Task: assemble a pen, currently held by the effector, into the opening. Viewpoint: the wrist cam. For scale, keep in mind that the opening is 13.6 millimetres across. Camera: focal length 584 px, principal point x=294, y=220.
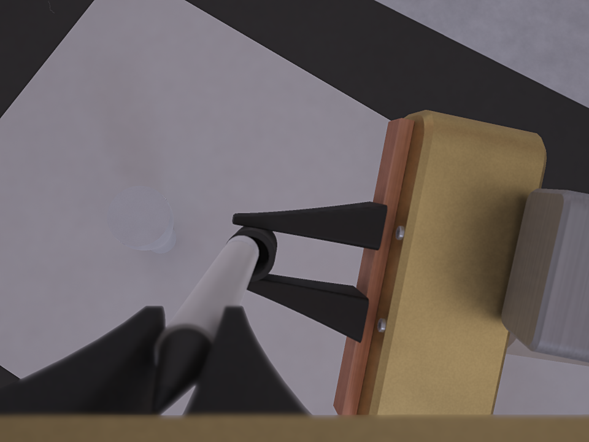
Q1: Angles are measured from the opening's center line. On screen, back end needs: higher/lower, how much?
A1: Higher, 4.2°
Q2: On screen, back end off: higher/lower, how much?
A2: Lower, 4.2°
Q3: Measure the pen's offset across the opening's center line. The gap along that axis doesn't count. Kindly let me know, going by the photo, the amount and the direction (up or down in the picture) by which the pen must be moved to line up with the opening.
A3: Down, 5 mm
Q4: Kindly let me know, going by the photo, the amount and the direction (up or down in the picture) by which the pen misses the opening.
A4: Up, 5 mm
